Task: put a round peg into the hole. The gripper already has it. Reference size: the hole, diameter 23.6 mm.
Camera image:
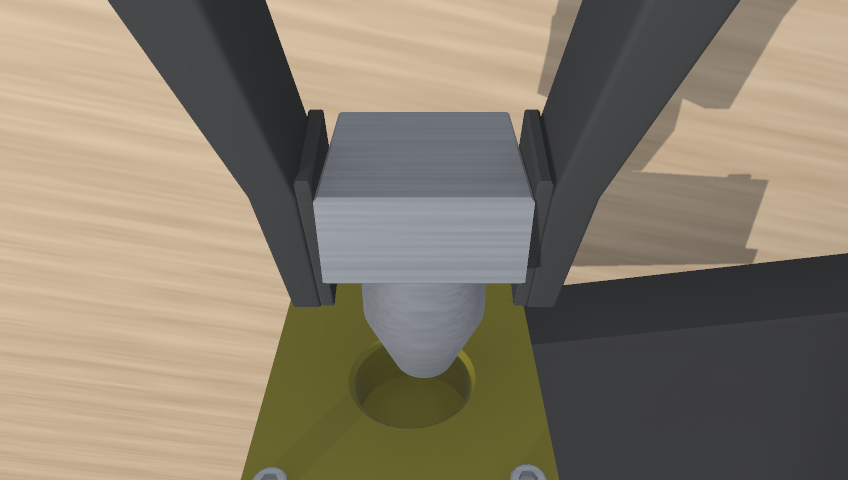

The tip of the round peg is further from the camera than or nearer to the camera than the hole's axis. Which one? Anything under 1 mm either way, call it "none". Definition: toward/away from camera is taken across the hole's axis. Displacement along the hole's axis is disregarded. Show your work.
Tip at (423, 356), hole at (412, 376)
Gap along the axis ≈ 2.1 mm
Pushed straight in, it lands at (424, 363)
Its miss has a component of 12.7 px further from the camera
Scale that way ≈ 3.62 px/mm
Offset = 12.7 / 3.62 = 3.5 mm
So: further
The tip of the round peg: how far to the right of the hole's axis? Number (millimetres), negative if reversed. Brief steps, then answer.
Tip at (423, 356), hole at (412, 376)
Gap along the axis ≈ 2.1 mm
Pushed straight in, it lands at (424, 363)
Its miss has a component of 12.6 px to the right
Scale that way ≈ 4.85 px/mm
Offset = 12.6 / 4.85 = 2.6 mm
So: 2.6
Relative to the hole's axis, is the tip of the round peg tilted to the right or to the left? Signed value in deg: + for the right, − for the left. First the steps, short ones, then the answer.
Tip at (423, 356)
30 mm back along its center line: (423, 236)
If it were straight, that would be at (420, 236)
The difference has a component of 3.2 px to the right
At about 5.61 px/mm, that's 3.2 / 5.61 = 0.6 mm
Its back end leans asin(0.6 / 30) = 1° that way, so its tip points to the left
So: -1
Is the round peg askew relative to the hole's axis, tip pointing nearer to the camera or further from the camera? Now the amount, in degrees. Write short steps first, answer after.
If it were straight, the round peg would be seen about 44° from end-on
It's seen about 44° from end-on
Its back end leans 44 - 44 = 0°
So: 0°
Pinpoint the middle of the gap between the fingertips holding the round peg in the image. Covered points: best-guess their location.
(423, 268)
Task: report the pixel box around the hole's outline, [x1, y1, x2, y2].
[354, 336, 469, 423]
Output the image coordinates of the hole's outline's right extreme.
(469, 374)
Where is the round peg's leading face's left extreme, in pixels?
(395, 356)
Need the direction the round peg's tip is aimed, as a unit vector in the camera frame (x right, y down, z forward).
[0.00, 0.82, 0.57]
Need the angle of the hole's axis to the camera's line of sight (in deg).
43°
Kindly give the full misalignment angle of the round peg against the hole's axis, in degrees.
1°
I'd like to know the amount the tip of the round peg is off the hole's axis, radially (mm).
4.4 mm
